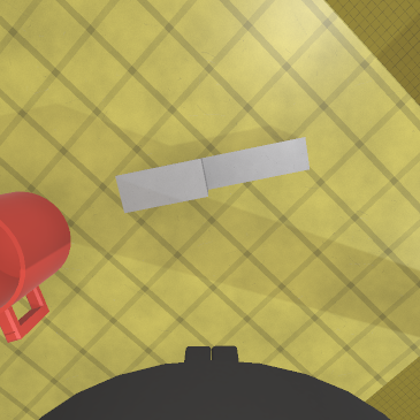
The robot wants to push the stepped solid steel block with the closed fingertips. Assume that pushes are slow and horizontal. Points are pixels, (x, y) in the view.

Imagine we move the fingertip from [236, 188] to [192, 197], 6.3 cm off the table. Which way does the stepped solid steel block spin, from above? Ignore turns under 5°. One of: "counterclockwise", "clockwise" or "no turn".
clockwise
